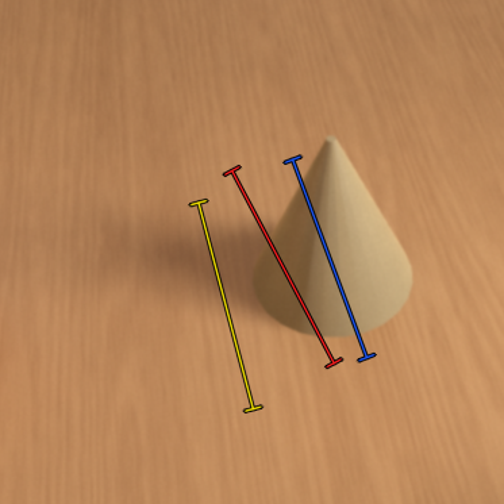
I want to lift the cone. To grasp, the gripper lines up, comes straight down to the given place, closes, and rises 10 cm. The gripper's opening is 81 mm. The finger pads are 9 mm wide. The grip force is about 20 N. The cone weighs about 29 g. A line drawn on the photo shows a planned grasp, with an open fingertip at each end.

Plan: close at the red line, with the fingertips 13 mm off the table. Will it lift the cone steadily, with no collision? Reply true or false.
false
